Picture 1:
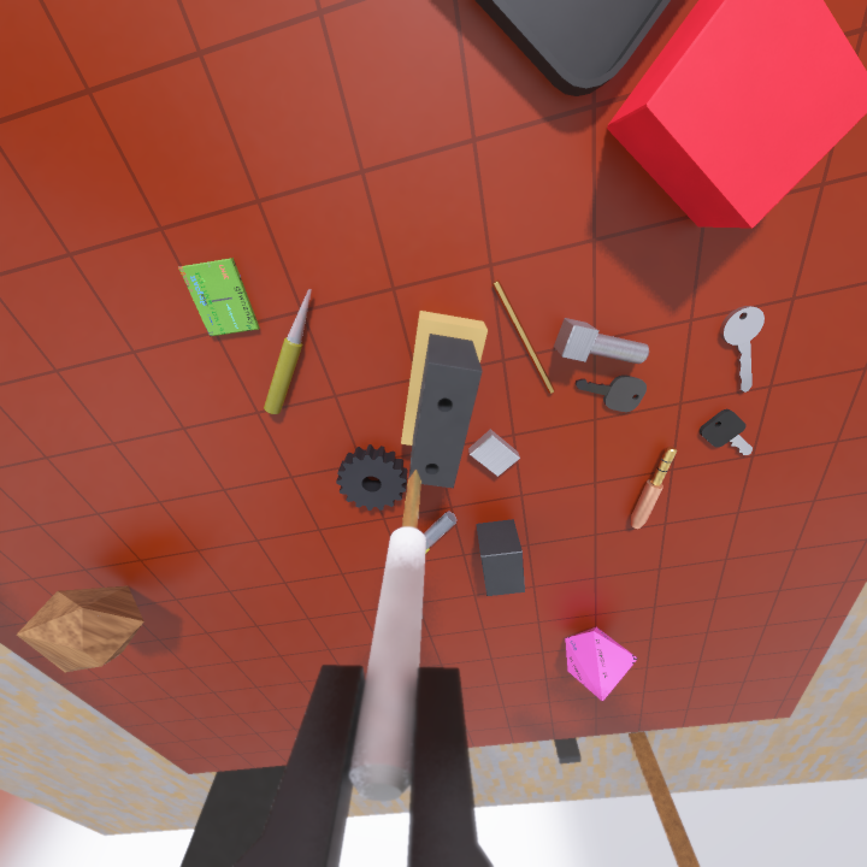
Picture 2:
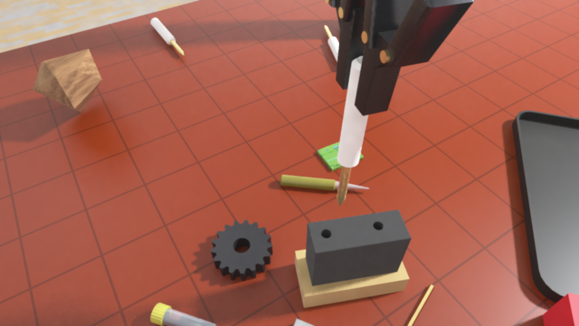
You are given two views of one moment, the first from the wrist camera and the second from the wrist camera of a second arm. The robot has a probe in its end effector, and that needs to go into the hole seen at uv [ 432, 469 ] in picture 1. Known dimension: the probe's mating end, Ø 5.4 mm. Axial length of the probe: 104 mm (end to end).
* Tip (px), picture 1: (416, 470)
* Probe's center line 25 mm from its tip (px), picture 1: (411, 508)
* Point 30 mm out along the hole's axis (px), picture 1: (431, 511)
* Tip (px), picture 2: (339, 206)
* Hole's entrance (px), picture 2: (326, 233)
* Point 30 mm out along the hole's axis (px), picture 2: (329, 205)
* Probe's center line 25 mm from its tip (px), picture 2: (344, 179)
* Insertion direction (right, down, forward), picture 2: [0.00, 0.68, 0.74]
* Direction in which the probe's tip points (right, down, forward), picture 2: [-0.02, 0.70, 0.72]
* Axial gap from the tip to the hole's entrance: 16.1 mm
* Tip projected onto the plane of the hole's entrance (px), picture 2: (337, 220)
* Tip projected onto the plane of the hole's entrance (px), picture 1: (417, 450)
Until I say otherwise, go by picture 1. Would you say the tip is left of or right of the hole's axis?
Left
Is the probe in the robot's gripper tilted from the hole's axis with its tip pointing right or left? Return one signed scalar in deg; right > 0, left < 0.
+1
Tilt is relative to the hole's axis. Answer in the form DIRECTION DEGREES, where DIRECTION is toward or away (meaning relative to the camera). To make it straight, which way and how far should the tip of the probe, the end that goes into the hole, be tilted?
toward 2
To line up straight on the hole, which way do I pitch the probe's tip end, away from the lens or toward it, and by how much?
Toward the lens, 2°
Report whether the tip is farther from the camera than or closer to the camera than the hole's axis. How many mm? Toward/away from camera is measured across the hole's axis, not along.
10.6 mm closer
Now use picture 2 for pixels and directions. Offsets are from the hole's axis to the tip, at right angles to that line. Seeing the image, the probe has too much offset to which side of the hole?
The right
